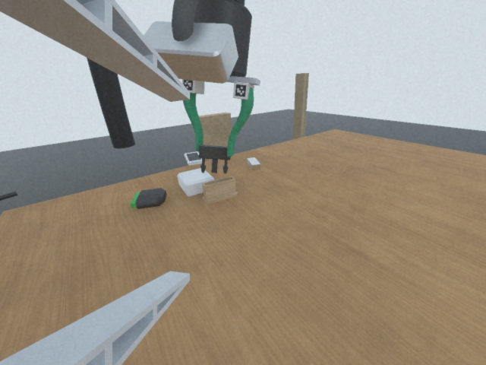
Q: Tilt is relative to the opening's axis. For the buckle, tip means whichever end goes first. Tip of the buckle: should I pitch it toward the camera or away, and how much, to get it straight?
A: Away, 3°
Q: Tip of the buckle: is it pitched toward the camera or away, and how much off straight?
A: Toward, 3°
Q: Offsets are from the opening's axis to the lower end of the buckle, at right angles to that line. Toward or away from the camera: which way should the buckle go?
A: Toward the camera
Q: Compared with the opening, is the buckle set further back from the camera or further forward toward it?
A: Further back
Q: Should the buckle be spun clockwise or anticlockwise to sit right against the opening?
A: anticlockwise
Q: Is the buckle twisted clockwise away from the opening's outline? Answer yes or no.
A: Yes
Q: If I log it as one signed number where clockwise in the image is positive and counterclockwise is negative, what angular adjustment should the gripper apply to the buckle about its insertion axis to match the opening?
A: -15°
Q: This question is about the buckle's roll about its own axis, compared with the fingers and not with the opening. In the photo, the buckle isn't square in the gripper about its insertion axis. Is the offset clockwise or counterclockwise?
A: Counterclockwise
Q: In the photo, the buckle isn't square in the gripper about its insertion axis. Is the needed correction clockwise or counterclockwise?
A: Clockwise
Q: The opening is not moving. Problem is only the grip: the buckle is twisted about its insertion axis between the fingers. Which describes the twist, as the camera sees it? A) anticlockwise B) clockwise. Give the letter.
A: A
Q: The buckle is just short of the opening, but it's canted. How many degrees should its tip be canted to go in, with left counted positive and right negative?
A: -10°
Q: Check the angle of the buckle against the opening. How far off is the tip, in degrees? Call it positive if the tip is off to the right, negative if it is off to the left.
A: -10°
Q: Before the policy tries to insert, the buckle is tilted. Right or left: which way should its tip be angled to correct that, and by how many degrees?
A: Right, 10 degrees
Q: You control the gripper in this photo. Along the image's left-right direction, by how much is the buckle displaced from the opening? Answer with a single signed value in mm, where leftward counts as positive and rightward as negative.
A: +4.8 mm
